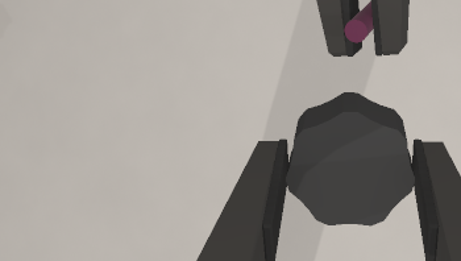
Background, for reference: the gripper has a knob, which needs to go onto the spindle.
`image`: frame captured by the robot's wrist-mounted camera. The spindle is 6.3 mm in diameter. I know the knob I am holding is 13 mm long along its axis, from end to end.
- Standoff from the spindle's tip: 6 mm
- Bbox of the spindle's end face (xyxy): [344, 19, 367, 42]
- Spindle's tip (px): (355, 31)
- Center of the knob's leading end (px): (350, 148)
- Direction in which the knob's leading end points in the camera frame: [0.01, -0.30, 0.95]
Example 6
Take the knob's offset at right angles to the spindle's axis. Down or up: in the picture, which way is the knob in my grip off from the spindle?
down
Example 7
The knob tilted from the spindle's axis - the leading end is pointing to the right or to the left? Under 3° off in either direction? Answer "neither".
Left
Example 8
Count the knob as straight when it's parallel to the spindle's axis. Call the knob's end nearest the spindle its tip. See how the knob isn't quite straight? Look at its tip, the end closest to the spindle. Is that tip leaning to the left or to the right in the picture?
Left
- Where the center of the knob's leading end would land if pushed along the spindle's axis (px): (355, 139)
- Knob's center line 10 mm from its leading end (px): (350, 166)
